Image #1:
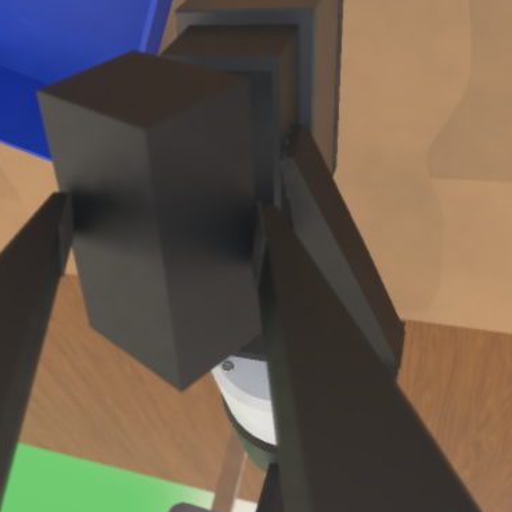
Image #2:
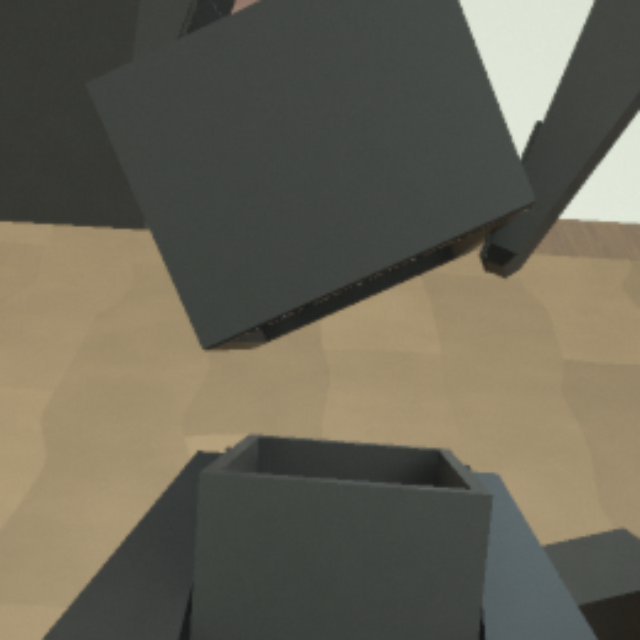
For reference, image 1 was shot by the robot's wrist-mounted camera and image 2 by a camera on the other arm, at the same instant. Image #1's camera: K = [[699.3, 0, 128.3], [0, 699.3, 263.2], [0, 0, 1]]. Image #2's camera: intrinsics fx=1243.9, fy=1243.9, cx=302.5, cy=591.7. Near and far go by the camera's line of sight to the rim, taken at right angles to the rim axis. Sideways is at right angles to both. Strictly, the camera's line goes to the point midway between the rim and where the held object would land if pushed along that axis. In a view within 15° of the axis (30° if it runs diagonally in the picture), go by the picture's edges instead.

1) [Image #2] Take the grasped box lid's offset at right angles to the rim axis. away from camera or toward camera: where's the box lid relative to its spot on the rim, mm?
away from camera, 2.9 mm

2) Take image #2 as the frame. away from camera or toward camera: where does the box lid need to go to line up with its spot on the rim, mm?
toward camera, 2.9 mm

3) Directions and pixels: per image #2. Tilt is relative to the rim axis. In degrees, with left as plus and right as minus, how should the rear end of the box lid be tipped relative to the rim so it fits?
-27.6°

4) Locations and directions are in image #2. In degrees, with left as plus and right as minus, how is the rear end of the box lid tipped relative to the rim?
+27.6°
